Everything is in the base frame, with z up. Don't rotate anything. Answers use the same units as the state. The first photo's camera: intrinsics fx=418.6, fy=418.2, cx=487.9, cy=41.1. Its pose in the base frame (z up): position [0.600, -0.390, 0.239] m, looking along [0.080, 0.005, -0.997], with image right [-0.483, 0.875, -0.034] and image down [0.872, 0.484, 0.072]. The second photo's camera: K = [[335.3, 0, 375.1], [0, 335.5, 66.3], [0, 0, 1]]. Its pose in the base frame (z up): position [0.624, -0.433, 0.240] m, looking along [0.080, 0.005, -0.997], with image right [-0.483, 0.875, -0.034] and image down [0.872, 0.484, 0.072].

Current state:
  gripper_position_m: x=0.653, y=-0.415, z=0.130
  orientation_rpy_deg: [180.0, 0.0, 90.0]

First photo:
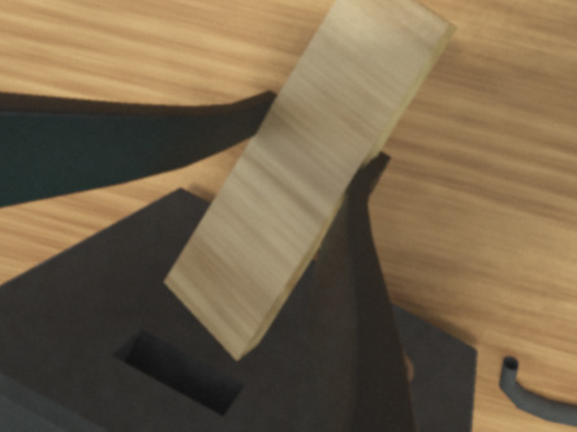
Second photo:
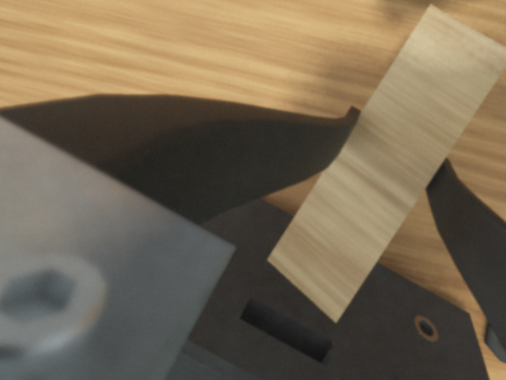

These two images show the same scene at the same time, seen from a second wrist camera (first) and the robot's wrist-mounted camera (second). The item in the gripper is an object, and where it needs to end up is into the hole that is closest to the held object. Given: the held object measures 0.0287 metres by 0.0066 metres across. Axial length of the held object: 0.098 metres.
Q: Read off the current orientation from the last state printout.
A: [180.0, 0.0, 90.0]
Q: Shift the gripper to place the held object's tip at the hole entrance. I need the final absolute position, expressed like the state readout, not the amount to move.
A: x=0.664, y=-0.413, z=0.136
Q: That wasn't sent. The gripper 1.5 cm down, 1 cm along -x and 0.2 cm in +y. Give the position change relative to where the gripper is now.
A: x=-0.010, y=0.002, z=-0.015
